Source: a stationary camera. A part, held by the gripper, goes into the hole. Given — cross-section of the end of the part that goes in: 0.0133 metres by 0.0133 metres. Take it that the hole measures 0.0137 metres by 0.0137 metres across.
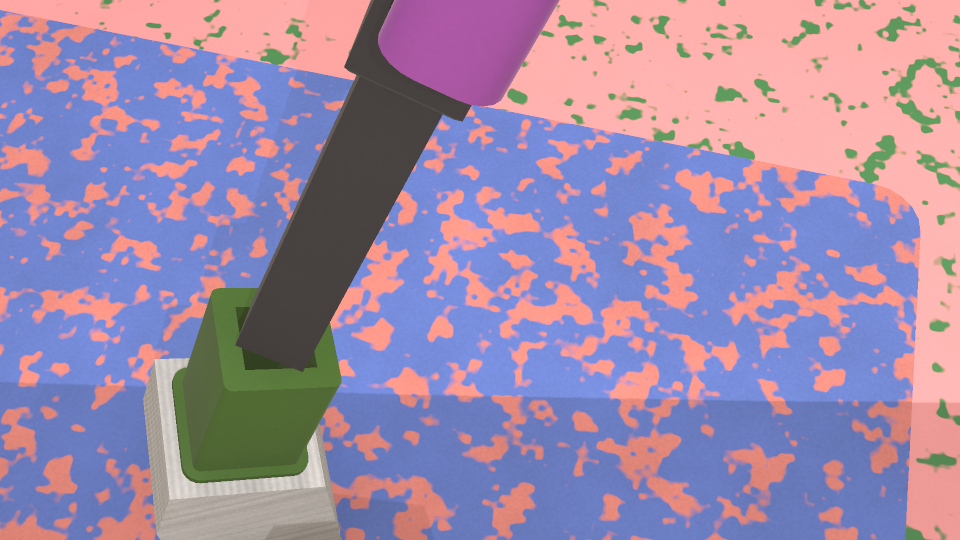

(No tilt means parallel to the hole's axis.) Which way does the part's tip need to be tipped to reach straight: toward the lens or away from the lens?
Away from the lens, by 8°.
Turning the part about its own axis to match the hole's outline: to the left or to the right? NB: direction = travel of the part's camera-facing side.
Right
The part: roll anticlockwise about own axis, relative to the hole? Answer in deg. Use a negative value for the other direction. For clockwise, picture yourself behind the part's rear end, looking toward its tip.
-26
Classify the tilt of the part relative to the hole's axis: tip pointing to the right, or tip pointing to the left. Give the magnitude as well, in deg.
Left, 2 degrees
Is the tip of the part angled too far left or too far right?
Too far left
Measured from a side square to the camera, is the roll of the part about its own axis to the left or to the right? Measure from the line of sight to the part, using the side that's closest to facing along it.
Right
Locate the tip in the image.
(278, 333)
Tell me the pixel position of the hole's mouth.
(276, 337)
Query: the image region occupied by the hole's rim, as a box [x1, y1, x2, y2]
[235, 306, 317, 370]
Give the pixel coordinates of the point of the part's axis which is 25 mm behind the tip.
(321, 246)
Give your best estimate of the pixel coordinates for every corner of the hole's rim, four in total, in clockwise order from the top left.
(235, 307), (305, 306), (317, 367), (245, 370)
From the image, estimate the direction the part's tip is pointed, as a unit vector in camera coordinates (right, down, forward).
[-0.42, 0.64, 0.64]
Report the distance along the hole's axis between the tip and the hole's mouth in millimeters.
1 mm
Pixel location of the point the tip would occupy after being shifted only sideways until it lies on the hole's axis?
(277, 333)
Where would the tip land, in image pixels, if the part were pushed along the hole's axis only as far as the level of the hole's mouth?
(276, 337)
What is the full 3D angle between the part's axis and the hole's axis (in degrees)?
8 degrees
